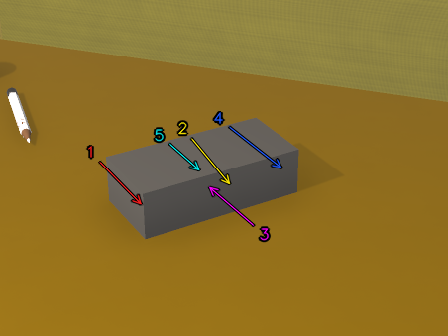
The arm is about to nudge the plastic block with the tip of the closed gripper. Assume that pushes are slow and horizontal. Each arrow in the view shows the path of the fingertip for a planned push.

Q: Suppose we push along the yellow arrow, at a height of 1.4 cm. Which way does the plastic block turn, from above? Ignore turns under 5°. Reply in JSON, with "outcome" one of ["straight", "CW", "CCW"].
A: {"outcome": "CW"}
